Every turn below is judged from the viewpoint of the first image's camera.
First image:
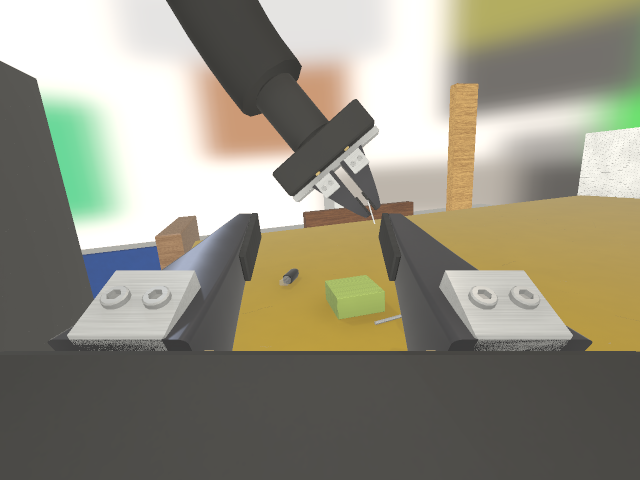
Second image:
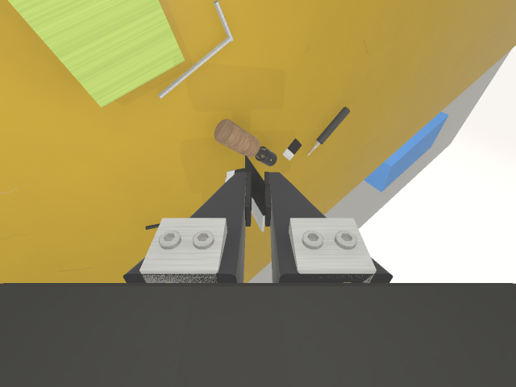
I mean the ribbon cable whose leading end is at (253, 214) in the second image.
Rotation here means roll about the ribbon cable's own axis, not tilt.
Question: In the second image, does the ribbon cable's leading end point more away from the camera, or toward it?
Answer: away
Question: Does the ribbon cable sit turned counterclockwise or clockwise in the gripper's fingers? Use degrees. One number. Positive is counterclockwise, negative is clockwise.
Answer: -22
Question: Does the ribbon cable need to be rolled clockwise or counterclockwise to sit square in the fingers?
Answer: counterclockwise
